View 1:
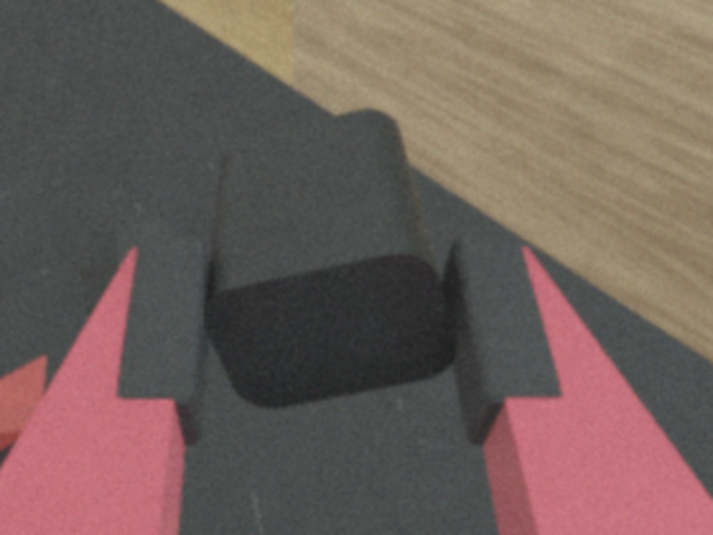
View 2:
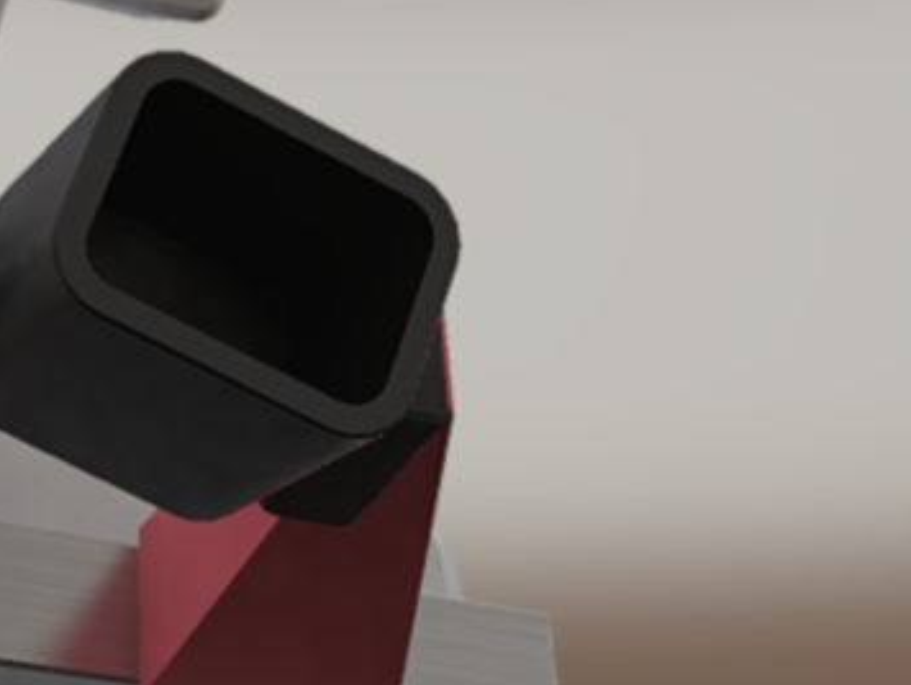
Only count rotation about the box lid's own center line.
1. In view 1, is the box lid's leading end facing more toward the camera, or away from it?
away

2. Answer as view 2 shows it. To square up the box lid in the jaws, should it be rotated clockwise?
no
